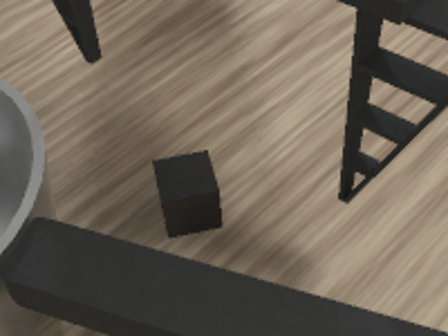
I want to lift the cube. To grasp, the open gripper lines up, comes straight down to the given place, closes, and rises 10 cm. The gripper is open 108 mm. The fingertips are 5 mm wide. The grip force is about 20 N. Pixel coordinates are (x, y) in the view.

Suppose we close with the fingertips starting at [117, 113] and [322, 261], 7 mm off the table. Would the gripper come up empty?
Yes.
